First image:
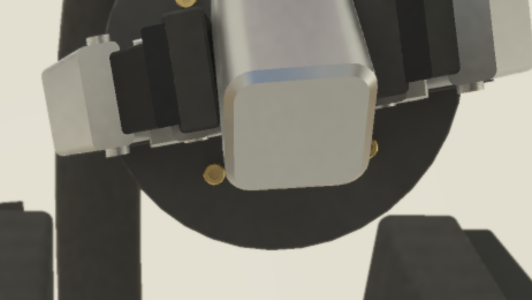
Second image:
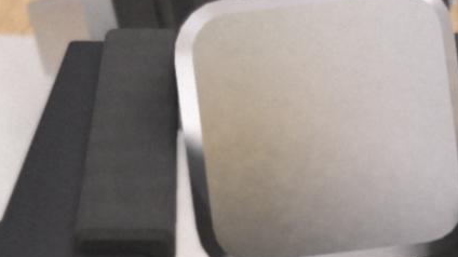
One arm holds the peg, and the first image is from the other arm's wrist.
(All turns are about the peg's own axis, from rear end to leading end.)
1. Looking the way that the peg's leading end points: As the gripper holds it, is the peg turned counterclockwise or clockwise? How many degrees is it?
Counterclockwise, 8°

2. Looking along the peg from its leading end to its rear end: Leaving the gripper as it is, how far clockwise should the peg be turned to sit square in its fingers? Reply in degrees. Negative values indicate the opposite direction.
-8
